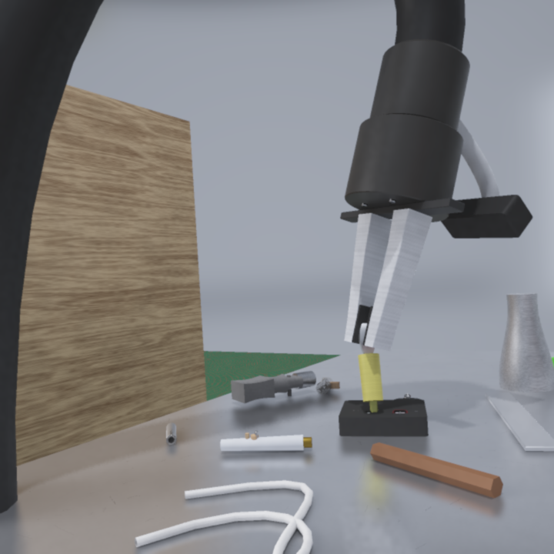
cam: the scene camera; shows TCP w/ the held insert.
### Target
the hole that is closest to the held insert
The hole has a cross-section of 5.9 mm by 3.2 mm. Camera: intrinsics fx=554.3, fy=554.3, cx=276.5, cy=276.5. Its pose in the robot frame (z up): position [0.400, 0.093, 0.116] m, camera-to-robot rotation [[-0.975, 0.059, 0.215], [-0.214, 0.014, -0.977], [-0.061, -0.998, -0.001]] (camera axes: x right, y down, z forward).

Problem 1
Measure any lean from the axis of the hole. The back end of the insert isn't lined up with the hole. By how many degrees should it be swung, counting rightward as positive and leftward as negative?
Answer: +2.3°
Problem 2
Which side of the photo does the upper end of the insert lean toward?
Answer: The left.
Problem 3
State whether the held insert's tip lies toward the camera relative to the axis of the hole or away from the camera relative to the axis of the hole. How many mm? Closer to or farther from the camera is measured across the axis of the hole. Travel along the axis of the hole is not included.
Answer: Unclear from this view: probably between 12.0 mm toward and 1.0 mm away. A closer look or another angle would help.
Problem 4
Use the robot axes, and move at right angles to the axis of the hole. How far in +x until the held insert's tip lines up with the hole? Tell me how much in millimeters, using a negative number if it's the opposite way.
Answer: 4.1
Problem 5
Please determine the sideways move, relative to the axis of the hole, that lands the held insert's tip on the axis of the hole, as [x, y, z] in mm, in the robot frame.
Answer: [4.1, -5.5, 0.0]
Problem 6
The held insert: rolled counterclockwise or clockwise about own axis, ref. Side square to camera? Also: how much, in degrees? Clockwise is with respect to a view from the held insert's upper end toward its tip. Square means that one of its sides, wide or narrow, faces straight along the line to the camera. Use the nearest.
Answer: Can't tell exactly from this view: probably between 36.0° clockwise and 24.0° counterclockwise. I'd look again from closer, or from another side.
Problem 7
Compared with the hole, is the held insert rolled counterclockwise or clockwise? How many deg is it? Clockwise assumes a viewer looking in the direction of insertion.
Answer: Hard to tell from this view: probably between 7.0° clockwise and 53.0° counterclockwise. I'd look again from closer, or from another side.
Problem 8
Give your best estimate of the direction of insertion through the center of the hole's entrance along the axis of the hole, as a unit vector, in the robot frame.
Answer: [0.00, 0.00, -1.00]
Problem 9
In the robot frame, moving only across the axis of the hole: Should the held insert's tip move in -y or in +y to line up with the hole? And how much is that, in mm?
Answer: Hard to tell from this view: probably between 14.0 mm -y and 2.0 mm -y. I'd look again from closer, or from another side.
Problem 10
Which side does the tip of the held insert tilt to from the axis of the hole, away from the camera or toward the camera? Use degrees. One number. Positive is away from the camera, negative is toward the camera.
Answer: -17.4
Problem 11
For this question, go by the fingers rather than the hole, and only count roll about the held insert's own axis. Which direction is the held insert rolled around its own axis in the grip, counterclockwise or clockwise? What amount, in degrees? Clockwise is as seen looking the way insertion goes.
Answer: Hard to tell from this view: somewhere between 74.0° clockwise and 14.0° clockwise. A closer look or another angle would help.
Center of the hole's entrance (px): (369, 411)
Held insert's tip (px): (374, 412)
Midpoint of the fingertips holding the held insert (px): (366, 345)
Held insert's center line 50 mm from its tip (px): (367, 343)
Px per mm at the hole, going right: 1.4
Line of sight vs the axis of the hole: 75.9°
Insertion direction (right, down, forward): [0.06, 1.00, 0.00]
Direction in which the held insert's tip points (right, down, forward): [0.05, 0.95, -0.30]
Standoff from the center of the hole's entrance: 1.0 mm
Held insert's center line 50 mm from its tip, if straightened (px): (370, 342)
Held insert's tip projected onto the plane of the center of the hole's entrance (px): (374, 413)
